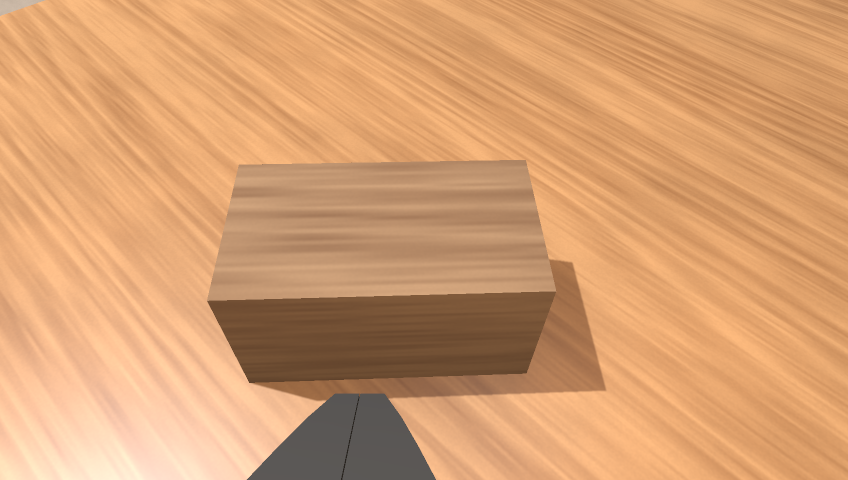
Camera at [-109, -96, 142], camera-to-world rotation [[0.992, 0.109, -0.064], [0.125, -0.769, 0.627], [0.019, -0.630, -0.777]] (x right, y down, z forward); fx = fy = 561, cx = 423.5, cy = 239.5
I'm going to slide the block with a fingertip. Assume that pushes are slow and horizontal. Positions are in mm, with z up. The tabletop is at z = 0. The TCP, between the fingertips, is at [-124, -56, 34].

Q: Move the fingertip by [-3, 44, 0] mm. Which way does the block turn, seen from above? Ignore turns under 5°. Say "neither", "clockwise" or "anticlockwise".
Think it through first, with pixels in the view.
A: The push goes from [360, 424] to [383, 249].
In the view, it goes mostly up.
The center of mass is at [386, 272]. Projected to the push's height, it's at [384, 240].
The push's line passes through the center of mass.
Pushing up, through the center of mass, slides it with almost no turn.
Answer: neither

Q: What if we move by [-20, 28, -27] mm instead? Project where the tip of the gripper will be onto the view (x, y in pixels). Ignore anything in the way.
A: [316, 350]

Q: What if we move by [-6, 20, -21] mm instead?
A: [359, 375]
